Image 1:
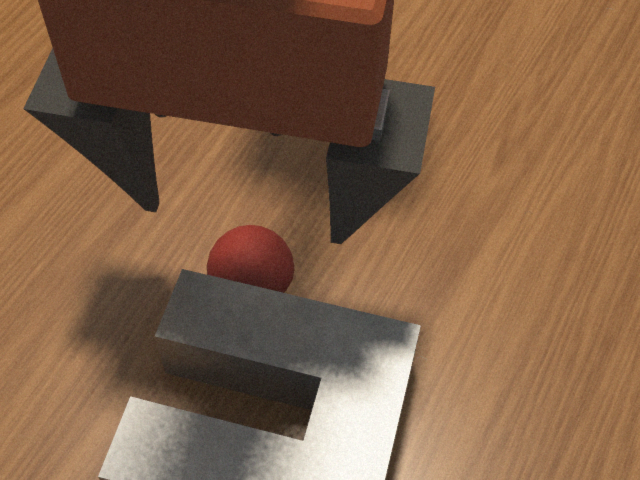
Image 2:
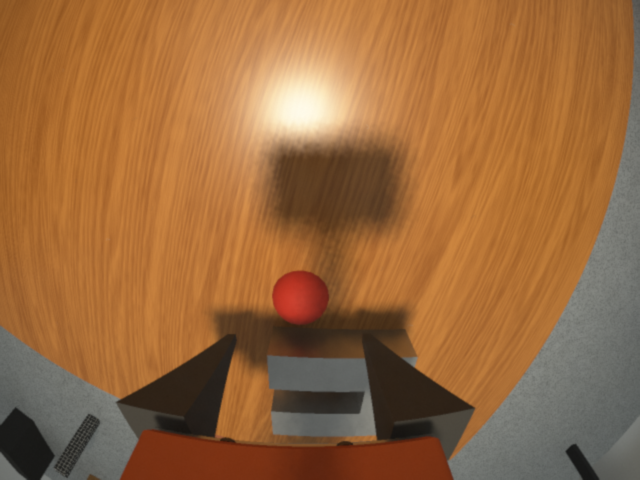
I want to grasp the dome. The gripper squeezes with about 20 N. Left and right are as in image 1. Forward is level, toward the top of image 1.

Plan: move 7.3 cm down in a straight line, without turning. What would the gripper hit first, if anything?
The table
